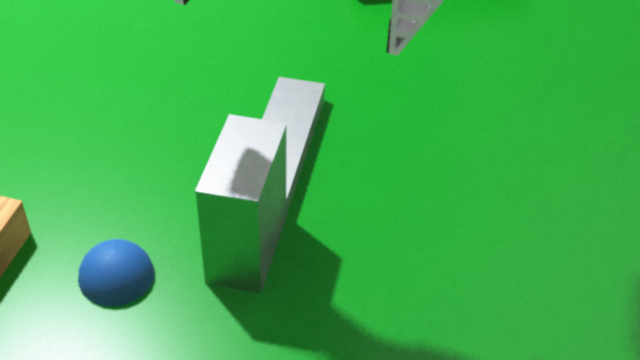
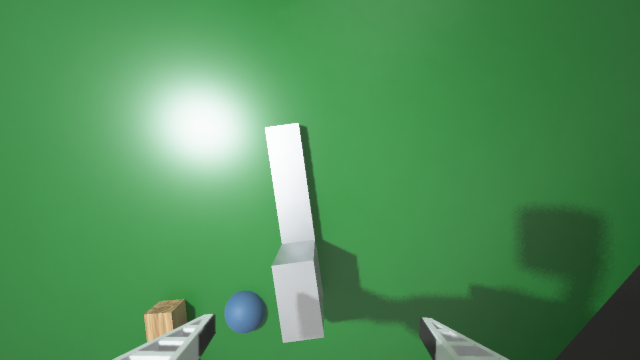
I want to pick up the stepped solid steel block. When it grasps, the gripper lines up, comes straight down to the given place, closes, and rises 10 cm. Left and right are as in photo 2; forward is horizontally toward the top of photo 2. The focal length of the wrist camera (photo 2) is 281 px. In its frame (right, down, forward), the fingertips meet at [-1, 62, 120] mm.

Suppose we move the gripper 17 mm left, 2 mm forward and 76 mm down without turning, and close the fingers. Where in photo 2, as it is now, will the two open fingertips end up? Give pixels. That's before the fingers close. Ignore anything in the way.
[232, 259] and [357, 261]

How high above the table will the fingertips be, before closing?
46 mm

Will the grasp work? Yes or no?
Yes

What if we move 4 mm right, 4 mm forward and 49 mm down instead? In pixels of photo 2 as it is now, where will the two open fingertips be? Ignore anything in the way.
[252, 270] and [397, 273]

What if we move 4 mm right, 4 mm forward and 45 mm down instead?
[250, 273] and [398, 275]

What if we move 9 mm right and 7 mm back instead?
[238, 339] and [440, 343]

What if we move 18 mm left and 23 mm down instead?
[197, 298] and [367, 300]

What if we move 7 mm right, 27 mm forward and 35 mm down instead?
[251, 239] and [410, 242]

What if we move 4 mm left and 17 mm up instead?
[189, 349] and [425, 353]

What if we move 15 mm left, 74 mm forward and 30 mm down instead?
[205, 152] and [372, 155]

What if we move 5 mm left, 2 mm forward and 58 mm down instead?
[241, 268] and [378, 270]
